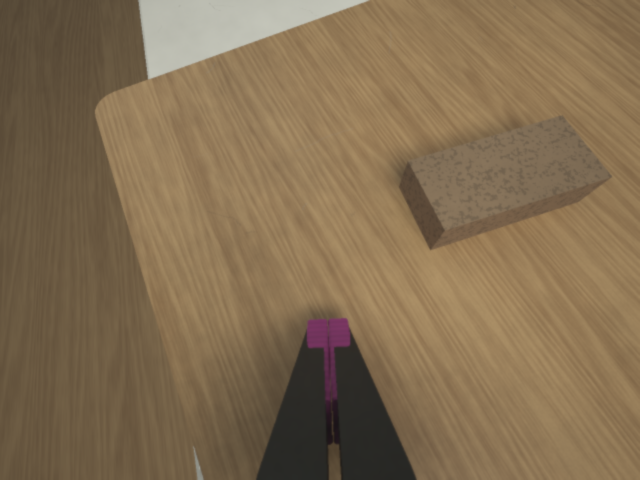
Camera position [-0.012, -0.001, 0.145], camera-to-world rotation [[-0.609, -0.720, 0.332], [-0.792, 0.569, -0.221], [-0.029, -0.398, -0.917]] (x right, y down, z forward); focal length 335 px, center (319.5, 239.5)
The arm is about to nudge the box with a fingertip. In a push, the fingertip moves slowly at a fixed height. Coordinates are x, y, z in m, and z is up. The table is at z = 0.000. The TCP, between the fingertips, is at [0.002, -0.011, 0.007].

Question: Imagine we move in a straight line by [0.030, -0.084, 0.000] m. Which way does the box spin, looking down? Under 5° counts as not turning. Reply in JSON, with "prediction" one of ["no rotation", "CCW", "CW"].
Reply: {"prediction": "CW"}

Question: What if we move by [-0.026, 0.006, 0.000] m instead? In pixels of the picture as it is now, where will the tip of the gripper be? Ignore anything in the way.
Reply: [358, 406]
